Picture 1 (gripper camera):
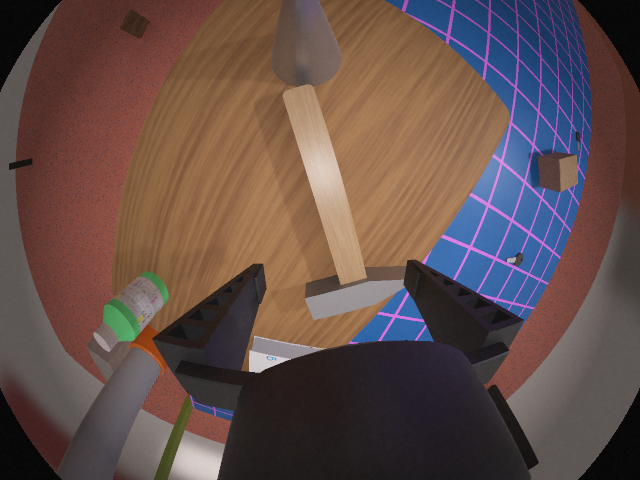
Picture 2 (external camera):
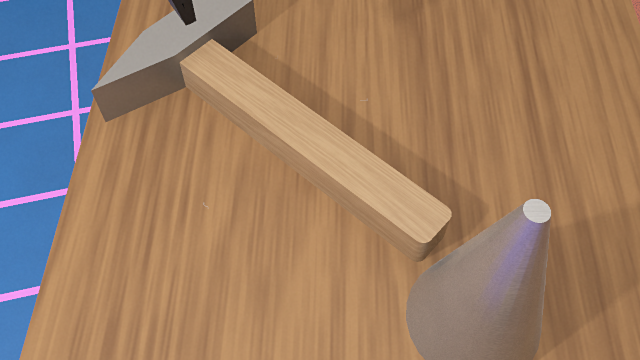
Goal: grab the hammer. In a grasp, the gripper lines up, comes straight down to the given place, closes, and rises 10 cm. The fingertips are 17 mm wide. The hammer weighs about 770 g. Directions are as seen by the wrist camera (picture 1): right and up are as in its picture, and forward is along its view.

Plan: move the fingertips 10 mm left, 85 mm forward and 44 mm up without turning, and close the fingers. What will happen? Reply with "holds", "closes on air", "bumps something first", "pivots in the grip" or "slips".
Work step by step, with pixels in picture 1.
Open fingertips: [276, 216] and [362, 214]
Their height above the table: 11 mm
Way in: clear.
The fingers overlap it by 12 mm from their tips.
Width at the pads: 37 mm
Once gripped, the pads press on it about 25° from head-on.
Weight: about 770 g
Center of mass: [350, 282], 74 mm horizontally from the middle of where it's gripped
That's more twist than the pads can resist.
Answer: pivots in the grip

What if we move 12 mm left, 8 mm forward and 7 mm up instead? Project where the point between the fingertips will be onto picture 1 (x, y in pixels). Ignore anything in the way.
[315, 261]

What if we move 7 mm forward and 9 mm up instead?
[336, 258]

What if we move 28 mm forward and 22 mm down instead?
[333, 300]

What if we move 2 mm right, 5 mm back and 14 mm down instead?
[340, 301]
